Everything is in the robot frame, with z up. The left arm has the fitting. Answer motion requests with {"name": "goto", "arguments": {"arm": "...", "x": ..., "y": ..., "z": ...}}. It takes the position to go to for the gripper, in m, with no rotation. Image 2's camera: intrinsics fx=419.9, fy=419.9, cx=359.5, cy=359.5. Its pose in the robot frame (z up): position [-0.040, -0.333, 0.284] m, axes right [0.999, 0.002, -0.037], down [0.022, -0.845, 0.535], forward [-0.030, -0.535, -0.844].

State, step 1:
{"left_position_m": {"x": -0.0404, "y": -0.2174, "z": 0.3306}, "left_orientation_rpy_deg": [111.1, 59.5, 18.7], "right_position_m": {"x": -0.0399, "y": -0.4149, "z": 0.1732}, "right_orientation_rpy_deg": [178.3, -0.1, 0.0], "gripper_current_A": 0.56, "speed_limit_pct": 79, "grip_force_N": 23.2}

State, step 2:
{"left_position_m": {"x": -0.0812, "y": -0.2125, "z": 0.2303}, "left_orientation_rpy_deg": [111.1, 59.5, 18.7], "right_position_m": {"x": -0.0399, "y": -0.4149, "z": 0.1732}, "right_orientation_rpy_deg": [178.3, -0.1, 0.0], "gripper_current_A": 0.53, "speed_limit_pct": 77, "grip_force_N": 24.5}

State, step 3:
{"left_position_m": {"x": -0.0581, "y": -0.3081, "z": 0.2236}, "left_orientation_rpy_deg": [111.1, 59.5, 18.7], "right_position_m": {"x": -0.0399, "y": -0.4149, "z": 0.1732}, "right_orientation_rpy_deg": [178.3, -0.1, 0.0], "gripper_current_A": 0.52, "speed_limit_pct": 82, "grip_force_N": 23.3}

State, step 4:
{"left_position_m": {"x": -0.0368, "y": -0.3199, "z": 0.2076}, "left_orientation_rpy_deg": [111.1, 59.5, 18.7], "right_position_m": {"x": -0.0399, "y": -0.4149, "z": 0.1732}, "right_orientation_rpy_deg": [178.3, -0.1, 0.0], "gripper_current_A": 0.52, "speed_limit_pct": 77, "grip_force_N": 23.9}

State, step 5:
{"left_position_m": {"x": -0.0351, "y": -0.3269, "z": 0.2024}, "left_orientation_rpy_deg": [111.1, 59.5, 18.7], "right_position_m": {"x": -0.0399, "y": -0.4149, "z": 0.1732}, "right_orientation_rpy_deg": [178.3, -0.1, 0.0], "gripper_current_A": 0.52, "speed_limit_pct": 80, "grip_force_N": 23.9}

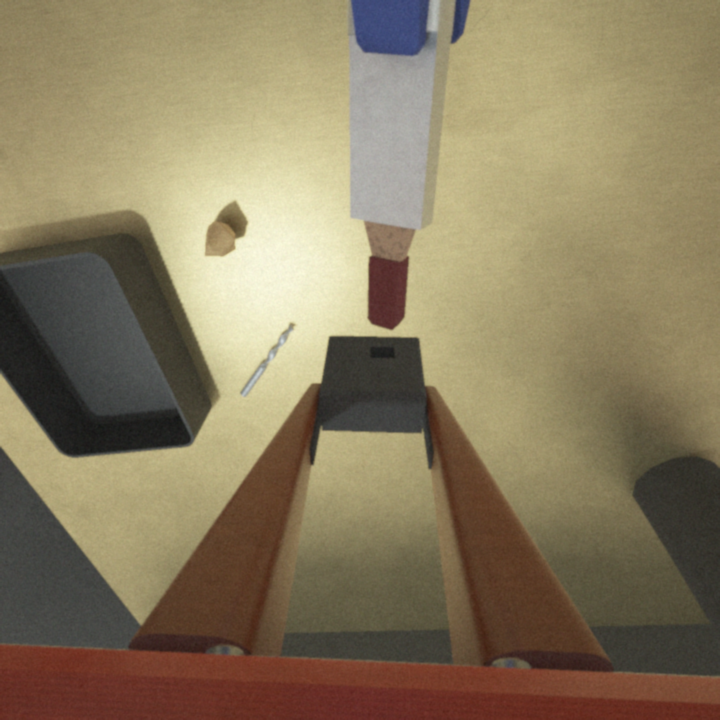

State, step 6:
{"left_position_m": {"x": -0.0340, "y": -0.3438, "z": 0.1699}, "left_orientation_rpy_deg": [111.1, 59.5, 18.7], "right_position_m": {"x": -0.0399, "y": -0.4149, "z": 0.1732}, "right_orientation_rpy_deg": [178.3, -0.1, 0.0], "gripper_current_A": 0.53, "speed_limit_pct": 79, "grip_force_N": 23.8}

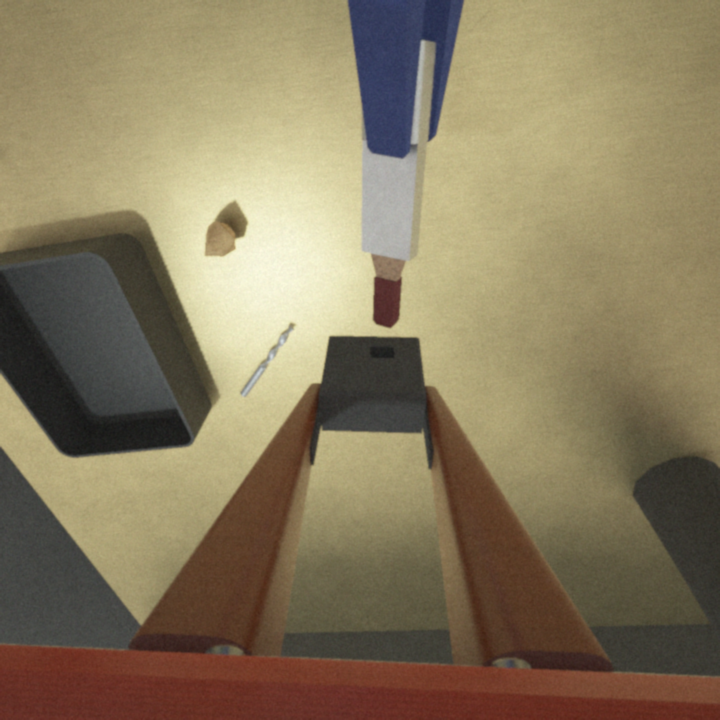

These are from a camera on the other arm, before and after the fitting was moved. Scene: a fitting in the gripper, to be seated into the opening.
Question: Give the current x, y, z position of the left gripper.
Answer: {"x": -0.0340, "y": -0.3438, "z": 0.1699}

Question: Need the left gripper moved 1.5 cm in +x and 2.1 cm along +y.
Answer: {"name": "goto", "arguments": {"arm": "left", "x": -0.0190, "y": -0.3228, "z": 0.1699}}

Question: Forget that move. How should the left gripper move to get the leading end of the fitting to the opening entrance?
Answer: {"name": "goto", "arguments": {"arm": "left", "x": -0.0348, "y": -0.3535, "z": 0.1701}}
